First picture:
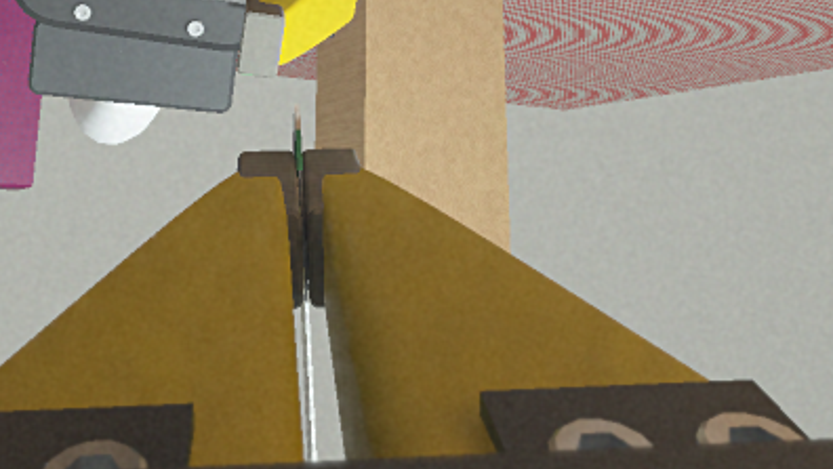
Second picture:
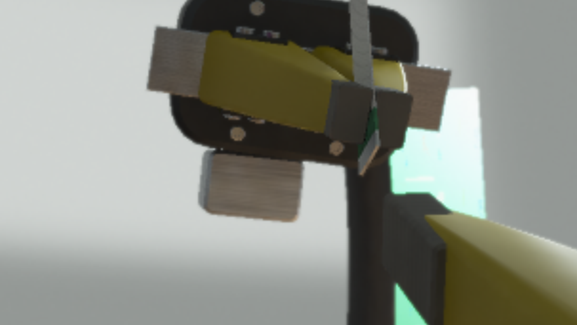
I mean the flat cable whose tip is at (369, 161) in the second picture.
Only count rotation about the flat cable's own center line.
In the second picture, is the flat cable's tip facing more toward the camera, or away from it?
toward
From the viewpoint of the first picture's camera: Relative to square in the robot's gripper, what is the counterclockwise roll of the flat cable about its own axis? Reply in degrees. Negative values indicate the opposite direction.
-1
